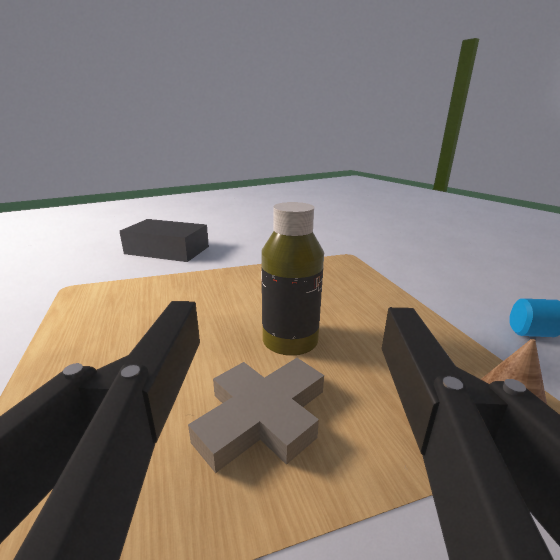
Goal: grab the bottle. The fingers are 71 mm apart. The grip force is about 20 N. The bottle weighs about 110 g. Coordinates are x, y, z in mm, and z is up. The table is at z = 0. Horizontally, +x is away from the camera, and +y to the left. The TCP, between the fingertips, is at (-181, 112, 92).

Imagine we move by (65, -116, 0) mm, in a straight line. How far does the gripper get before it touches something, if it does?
All the way
